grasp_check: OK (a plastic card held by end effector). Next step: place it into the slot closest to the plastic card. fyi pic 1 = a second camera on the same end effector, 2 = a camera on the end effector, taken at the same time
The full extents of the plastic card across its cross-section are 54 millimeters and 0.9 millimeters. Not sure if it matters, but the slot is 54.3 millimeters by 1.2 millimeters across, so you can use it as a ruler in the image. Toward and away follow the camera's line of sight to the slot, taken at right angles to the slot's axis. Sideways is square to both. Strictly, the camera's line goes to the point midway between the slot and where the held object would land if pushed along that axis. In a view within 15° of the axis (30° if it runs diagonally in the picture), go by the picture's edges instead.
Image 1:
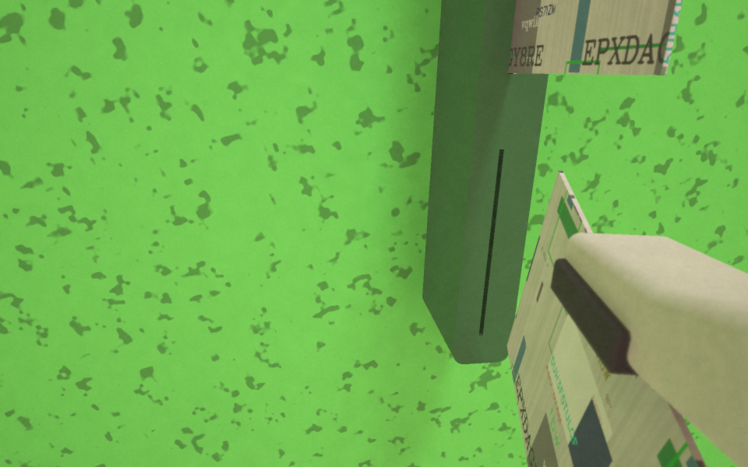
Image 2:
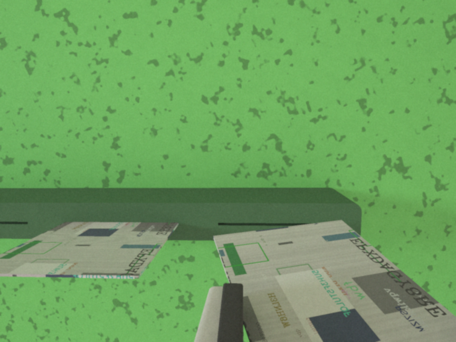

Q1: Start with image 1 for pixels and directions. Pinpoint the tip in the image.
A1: x=530, y=269

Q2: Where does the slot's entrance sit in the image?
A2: x=490, y=249

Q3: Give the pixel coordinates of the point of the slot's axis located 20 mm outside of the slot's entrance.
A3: x=522, y=279

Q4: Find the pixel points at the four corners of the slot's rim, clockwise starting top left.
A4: x=499, y=153, x=503, y=153, x=483, y=332, x=479, y=332

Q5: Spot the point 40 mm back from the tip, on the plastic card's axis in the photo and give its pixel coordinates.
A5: x=571, y=418

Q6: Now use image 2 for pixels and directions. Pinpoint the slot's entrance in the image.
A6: x=277, y=224

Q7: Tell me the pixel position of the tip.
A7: x=280, y=228

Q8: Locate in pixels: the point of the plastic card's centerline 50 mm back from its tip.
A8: x=360, y=333

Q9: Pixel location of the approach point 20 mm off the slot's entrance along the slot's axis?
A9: x=283, y=240

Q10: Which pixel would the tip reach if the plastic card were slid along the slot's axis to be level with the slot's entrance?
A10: x=276, y=216

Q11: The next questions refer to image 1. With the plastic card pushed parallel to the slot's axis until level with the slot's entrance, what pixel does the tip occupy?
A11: x=503, y=246

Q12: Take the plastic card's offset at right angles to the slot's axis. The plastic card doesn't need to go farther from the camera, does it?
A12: No, it doesn't.

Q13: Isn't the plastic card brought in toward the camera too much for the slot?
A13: No

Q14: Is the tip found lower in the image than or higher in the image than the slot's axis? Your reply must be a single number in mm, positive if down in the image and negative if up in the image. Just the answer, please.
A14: -2.9

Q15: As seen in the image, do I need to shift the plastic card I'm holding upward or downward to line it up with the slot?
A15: downward

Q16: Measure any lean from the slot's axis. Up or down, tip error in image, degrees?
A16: Up 21.3°
